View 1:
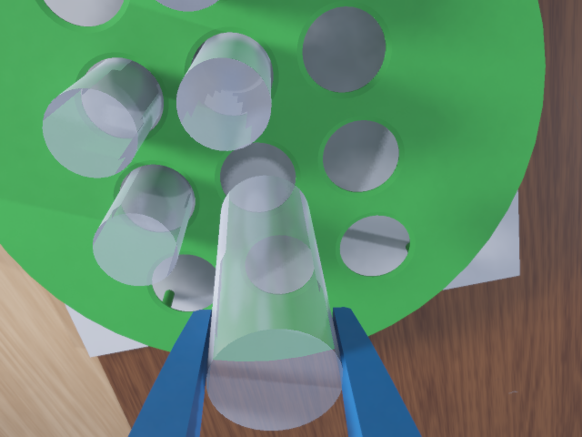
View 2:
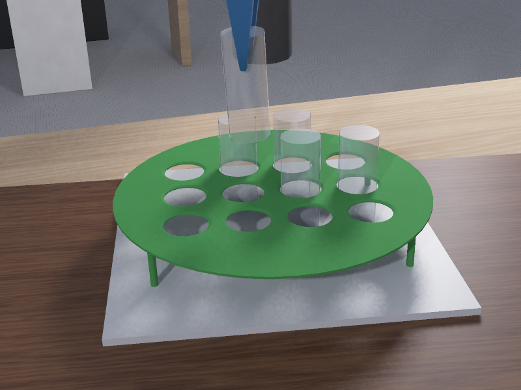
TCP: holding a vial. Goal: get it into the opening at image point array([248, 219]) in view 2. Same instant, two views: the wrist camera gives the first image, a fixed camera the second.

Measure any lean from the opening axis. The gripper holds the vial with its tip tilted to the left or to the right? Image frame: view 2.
The tip is tilted to the right.
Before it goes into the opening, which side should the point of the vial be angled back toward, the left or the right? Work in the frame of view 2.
It should be angled back toward the left.
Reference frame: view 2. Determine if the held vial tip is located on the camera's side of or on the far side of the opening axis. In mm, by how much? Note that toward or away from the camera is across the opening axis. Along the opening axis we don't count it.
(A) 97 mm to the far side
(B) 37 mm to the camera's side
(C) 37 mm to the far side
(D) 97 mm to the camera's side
C
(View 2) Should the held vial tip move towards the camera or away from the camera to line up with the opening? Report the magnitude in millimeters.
Towards, 37 mm
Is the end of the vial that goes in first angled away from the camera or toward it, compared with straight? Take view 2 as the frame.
away
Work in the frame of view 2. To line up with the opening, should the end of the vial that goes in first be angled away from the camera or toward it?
toward
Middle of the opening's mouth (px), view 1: [361, 158]
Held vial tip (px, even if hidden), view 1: [265, 214]
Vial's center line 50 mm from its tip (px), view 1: [271, 312]
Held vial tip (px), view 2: [249, 136]
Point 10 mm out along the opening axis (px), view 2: [248, 206]
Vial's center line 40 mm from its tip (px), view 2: [245, 80]
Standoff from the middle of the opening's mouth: 44 mm
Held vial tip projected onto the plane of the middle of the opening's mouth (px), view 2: [251, 193]
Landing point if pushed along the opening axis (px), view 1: [265, 164]
